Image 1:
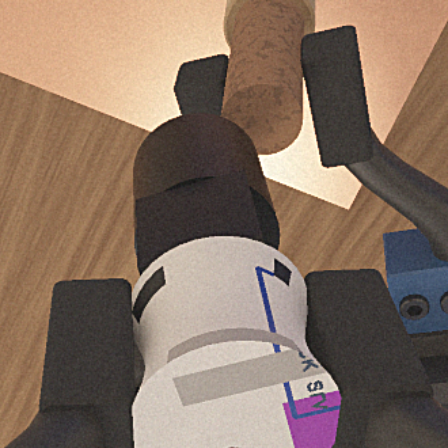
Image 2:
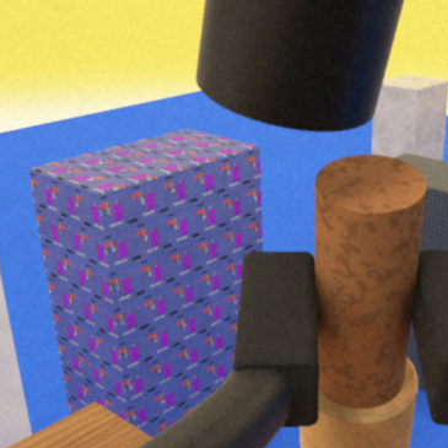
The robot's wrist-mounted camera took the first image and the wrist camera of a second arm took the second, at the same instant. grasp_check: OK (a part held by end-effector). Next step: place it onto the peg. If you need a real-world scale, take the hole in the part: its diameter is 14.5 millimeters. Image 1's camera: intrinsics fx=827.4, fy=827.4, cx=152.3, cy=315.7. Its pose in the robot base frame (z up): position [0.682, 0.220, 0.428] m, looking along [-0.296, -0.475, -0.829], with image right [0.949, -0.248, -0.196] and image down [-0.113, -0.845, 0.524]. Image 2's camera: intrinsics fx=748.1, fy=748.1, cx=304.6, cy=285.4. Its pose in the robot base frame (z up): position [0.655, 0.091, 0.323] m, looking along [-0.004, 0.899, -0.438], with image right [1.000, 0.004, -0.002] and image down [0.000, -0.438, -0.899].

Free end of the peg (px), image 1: (261, 121)
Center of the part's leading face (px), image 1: (196, 172)
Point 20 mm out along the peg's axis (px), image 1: (255, 194)
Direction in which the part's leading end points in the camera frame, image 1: [-0.03, -0.60, 0.80]
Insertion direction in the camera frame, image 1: [0.13, -0.70, 0.70]
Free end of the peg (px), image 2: (370, 182)
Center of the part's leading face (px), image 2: (286, 94)
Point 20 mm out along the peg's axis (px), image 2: (380, 16)
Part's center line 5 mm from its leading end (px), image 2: (294, 50)
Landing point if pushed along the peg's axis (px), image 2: (287, 182)
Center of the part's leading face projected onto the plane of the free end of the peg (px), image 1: (202, 132)
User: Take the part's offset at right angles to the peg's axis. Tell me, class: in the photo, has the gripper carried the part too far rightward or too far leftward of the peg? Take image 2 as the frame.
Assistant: It has carried it too far leftward.
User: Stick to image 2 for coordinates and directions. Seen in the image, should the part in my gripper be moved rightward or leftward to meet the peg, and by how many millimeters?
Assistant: Rightward, 10.0 mm
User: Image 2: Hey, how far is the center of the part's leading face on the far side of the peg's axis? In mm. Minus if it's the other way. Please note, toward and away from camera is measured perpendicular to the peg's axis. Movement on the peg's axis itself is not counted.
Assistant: -0.5
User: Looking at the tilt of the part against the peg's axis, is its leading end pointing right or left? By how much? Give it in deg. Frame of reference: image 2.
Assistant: 11 degrees left
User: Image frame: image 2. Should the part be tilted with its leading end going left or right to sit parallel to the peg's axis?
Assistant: Right
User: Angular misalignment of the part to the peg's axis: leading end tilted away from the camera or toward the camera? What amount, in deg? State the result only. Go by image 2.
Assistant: 6 degrees toward
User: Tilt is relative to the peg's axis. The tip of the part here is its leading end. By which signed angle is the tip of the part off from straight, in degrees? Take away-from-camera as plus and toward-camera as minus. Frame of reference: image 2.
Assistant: -6°
